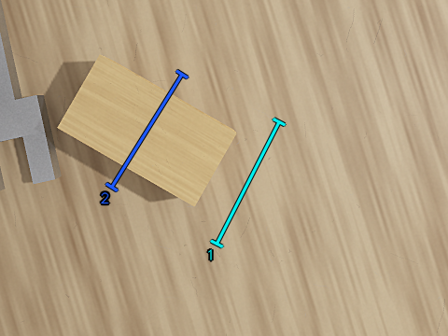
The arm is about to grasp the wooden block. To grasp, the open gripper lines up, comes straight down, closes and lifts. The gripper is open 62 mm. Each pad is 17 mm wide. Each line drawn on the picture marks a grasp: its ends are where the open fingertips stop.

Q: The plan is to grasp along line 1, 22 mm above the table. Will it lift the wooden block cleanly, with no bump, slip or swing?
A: No.
